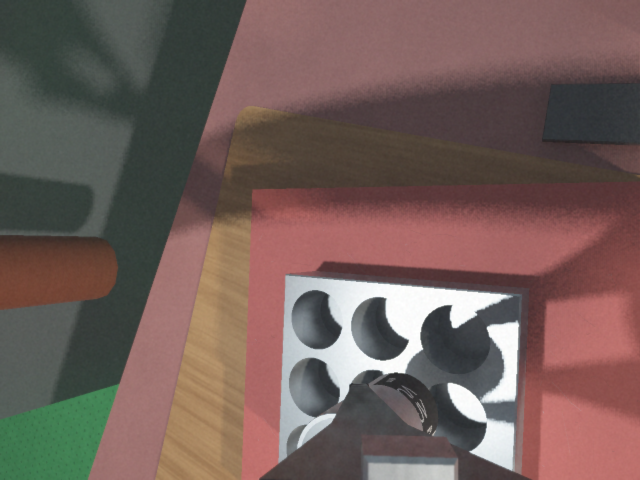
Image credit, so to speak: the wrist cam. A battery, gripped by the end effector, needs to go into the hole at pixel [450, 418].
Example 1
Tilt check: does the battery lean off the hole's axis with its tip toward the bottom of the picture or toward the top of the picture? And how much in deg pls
1° down
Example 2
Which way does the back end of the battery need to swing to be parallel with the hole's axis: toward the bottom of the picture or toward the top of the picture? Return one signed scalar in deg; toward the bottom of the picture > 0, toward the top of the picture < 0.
1
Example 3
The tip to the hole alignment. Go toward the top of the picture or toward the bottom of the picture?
down
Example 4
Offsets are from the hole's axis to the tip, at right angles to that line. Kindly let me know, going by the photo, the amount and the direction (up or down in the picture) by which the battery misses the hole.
Up, 11.3 mm
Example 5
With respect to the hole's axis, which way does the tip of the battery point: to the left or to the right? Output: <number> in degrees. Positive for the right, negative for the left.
-1
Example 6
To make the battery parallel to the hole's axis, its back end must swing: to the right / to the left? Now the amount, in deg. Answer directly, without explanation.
1° left
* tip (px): (400, 410)
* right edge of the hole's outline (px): (486, 424)
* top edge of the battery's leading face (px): (400, 372)
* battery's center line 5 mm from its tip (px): (396, 413)
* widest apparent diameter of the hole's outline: 77 px
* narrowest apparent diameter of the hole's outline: 63 px
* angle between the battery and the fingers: 26°
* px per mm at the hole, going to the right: 2.1
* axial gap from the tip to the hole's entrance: 32.3 mm
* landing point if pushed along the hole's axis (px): (422, 390)
